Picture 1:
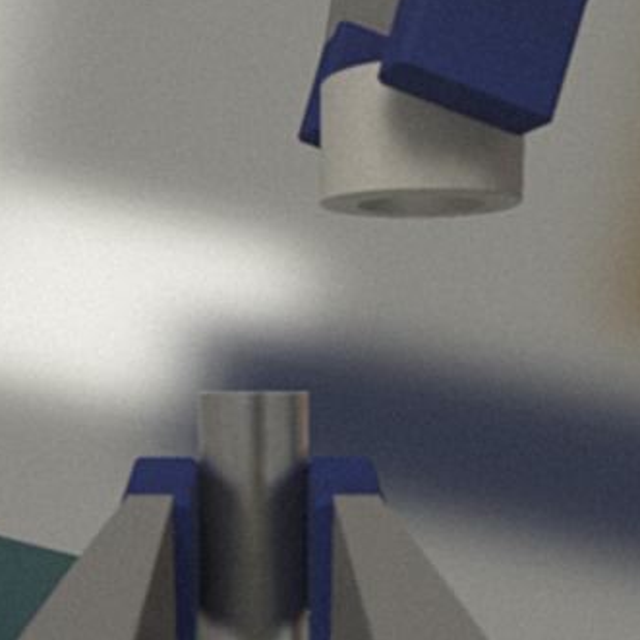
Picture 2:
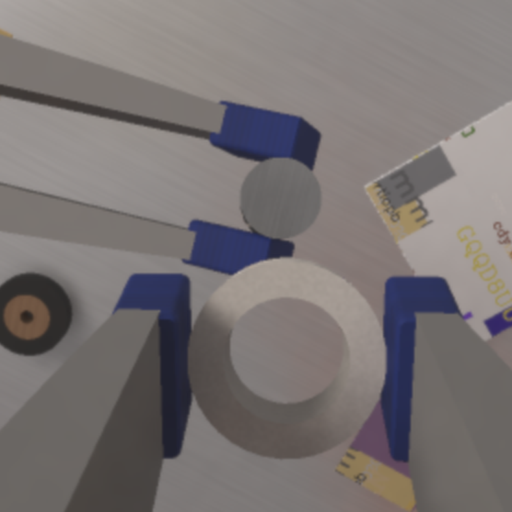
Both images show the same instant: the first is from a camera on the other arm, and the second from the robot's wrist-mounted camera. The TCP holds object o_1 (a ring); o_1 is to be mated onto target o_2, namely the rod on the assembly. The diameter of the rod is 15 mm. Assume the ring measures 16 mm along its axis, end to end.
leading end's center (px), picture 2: (286, 346)
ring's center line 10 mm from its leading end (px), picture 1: (421, 132)
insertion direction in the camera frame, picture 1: [0.00, 1.00, 0.06]
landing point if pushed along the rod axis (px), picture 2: (282, 329)
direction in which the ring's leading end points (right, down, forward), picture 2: [0.02, -0.03, 1.00]
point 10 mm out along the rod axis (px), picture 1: (253, 318)
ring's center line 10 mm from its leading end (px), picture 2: (286, 355)
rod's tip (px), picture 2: (280, 198)
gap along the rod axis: 26.1 mm
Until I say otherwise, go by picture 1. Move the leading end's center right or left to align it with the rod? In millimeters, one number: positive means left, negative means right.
22.9
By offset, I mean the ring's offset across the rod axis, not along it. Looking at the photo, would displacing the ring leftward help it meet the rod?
Yes
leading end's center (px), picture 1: (419, 205)
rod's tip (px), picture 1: (253, 392)
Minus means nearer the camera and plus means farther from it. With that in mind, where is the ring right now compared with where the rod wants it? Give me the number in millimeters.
+7.8 mm
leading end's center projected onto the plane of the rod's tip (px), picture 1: (418, 391)
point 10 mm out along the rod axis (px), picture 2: (282, 196)
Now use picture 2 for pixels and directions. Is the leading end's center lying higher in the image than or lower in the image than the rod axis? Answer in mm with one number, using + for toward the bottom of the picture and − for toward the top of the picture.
24.2
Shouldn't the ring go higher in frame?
Yes
